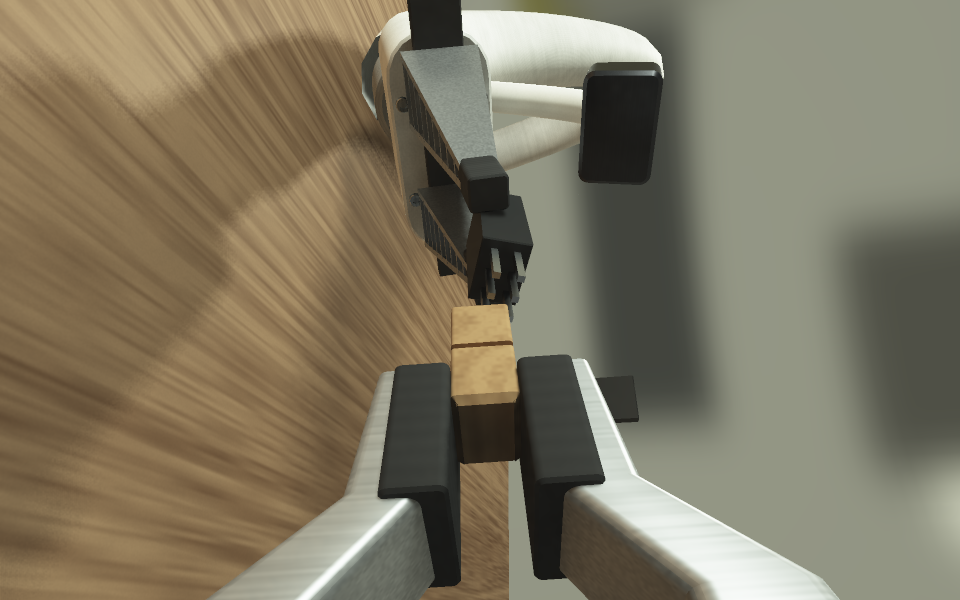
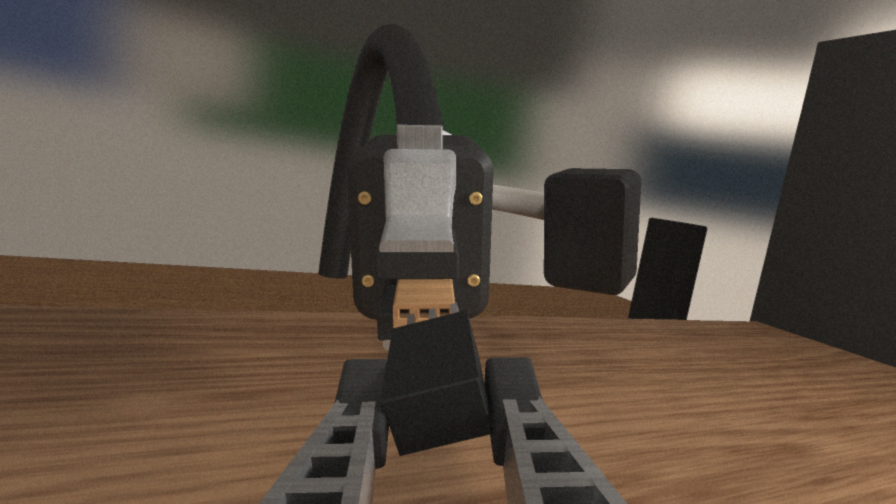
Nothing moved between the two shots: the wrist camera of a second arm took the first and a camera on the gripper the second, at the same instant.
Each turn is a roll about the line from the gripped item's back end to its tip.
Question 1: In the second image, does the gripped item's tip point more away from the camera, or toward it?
away
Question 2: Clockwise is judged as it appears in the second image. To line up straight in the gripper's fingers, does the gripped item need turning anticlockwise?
no
